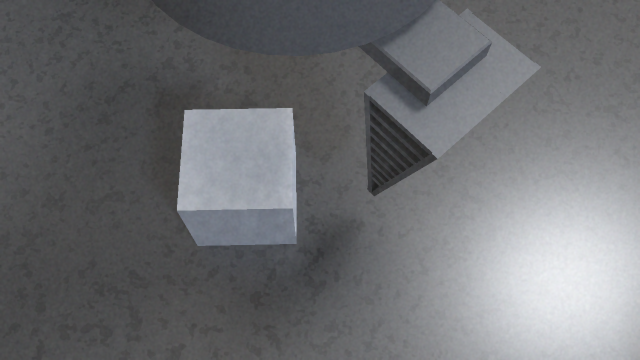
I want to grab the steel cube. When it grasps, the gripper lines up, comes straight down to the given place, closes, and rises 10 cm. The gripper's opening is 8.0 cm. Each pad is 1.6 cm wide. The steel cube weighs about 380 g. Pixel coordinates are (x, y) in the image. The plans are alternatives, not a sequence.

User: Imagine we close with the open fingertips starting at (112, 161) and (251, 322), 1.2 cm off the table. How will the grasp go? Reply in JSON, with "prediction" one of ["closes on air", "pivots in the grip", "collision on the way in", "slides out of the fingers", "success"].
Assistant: {"prediction": "slides out of the fingers"}

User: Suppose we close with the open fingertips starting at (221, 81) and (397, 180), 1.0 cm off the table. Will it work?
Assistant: No.

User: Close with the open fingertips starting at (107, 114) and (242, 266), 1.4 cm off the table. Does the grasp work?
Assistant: No.

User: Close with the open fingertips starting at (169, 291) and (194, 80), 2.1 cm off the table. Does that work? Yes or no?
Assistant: Yes

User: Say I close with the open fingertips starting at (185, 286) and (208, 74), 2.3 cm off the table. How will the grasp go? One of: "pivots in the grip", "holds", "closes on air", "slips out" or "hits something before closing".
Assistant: holds
